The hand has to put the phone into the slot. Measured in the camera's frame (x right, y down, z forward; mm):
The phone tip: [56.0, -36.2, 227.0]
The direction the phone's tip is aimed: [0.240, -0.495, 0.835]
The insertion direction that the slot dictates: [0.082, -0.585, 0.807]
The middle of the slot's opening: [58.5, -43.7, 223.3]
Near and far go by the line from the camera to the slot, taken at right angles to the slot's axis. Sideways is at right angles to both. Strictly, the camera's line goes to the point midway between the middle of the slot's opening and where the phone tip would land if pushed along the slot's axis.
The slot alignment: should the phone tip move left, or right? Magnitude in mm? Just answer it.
Right, 5.4 mm

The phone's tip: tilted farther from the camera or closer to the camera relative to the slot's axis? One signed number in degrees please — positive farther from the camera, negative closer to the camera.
8

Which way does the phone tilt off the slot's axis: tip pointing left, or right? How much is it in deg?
Right, 7°

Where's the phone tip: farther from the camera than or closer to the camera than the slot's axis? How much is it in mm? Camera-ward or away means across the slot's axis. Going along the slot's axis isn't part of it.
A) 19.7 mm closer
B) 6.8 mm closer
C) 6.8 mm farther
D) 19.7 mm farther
C
